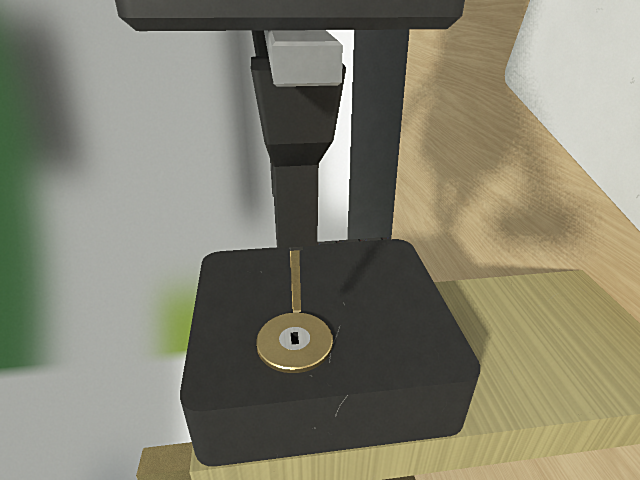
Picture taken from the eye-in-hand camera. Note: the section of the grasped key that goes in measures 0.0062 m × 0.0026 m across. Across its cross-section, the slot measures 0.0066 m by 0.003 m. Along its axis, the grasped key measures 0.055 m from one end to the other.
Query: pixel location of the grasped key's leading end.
[296, 310]
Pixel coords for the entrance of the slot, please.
[294, 338]
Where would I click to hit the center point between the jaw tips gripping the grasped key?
[292, 213]
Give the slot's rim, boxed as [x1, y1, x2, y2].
[290, 331, 299, 344]
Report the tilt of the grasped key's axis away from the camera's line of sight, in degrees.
46.2
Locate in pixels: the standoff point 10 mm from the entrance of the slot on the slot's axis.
[294, 319]
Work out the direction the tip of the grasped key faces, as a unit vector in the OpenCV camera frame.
[-0.01, 0.83, 0.56]
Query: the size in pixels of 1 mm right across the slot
2.6
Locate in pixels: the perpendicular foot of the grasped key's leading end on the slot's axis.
[293, 295]
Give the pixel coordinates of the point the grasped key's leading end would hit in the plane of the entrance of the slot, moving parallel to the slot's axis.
[298, 353]
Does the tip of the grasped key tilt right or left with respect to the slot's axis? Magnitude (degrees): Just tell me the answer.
0.3° right
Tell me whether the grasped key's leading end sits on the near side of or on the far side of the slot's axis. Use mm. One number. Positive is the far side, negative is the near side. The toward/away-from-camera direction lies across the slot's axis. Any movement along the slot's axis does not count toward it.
-8.1
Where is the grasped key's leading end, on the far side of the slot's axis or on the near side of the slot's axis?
Near side
